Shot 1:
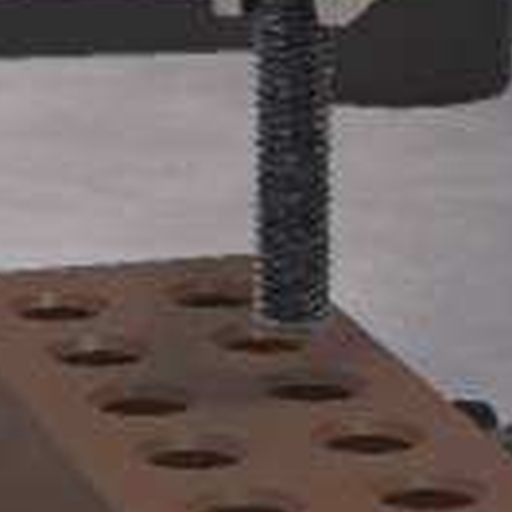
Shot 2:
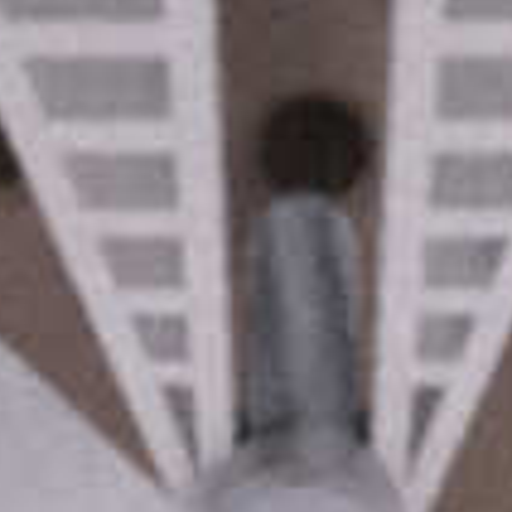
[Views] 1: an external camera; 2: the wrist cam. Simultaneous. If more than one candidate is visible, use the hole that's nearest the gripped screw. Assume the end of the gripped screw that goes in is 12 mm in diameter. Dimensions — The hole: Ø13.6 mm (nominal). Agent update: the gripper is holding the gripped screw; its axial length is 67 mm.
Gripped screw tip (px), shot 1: [292, 319]
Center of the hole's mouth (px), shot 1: [313, 384]
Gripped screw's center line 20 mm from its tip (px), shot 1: [292, 191]
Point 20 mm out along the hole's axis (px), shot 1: [315, 259]
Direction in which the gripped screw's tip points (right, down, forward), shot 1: [-0.01, 0.95, 0.30]
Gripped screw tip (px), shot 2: [302, 242]
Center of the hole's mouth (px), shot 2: [313, 156]
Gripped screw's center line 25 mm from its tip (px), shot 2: [302, 345]
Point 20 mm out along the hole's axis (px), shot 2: [314, 227]
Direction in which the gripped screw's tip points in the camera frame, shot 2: [0.01, -0.61, 0.79]
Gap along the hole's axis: 11.7 mm
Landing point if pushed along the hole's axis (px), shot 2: [302, 200]
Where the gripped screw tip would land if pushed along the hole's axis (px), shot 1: [291, 393]
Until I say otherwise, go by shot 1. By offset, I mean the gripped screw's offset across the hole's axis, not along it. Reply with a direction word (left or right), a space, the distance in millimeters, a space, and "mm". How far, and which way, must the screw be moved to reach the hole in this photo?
right 3.4 mm
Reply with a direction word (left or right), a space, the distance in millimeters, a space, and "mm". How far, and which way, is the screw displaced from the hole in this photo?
left 3.4 mm
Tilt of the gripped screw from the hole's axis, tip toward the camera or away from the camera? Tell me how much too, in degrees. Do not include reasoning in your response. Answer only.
0 degrees
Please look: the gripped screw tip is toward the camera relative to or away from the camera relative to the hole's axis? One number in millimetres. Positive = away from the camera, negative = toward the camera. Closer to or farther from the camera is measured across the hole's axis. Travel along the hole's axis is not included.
-4.4
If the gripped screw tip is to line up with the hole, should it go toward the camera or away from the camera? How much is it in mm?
4.4 mm away
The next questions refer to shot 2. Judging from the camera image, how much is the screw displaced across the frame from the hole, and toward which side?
1.3 mm toward the left
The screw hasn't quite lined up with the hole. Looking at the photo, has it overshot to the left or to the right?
It has overshot to the left.
